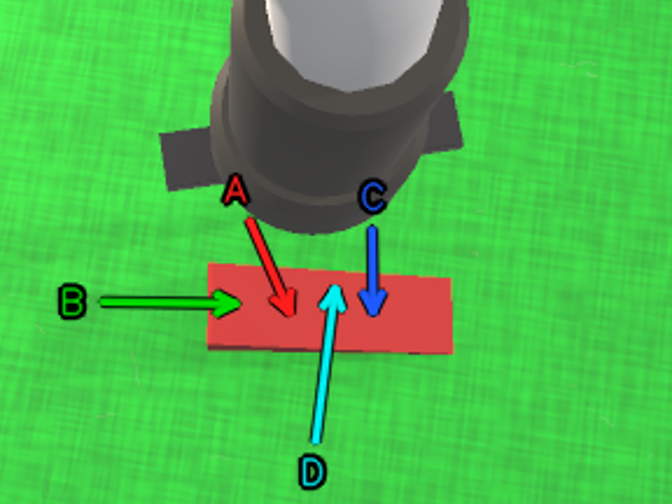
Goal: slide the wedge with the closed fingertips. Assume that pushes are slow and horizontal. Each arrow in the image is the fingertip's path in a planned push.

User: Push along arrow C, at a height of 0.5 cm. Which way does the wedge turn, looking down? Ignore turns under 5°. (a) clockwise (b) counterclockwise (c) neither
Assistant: a
